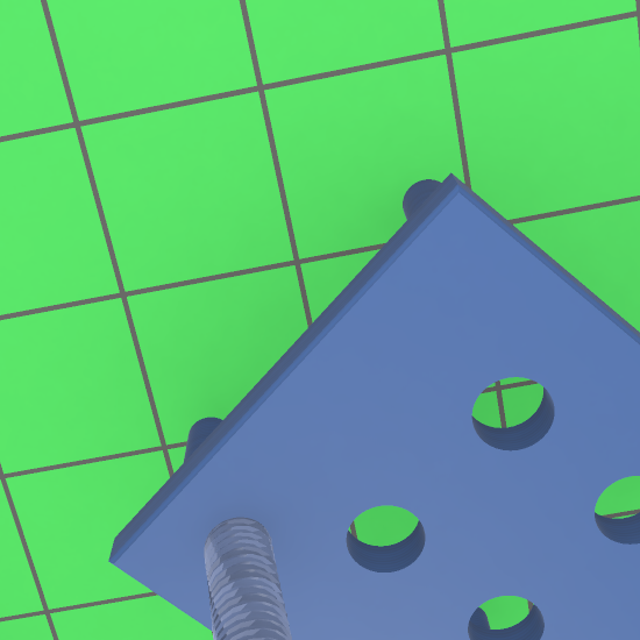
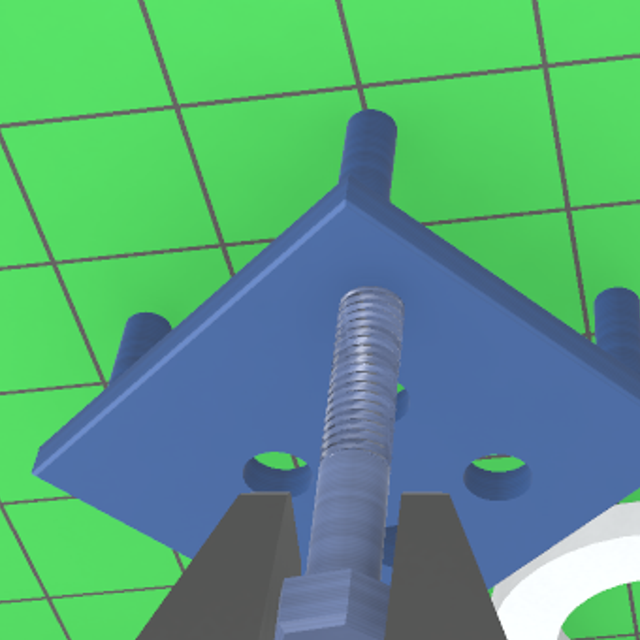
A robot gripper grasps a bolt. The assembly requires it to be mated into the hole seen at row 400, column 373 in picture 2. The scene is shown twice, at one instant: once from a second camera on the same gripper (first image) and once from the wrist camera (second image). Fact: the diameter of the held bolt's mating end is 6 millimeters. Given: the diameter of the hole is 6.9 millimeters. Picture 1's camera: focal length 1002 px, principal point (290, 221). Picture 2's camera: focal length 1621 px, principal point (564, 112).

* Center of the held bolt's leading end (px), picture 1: (237, 544)
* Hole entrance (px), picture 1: (385, 539)
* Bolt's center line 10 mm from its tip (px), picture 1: (249, 623)
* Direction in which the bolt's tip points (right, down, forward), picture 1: [-0.15, -0.31, 0.94]
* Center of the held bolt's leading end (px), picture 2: (372, 305)
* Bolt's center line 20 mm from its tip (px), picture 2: (351, 499)
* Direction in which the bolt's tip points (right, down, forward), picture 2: [0.00, -0.70, 0.71]
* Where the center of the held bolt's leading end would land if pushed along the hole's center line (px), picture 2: (372, 301)
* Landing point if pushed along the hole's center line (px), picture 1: (237, 540)

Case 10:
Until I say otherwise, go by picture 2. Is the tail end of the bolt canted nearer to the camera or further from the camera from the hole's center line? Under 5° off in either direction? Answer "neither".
Further

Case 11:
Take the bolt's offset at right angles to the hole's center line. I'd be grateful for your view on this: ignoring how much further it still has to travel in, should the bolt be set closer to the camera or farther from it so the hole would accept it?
farther

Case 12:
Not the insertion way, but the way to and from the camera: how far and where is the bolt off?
13 mm too close to the camera
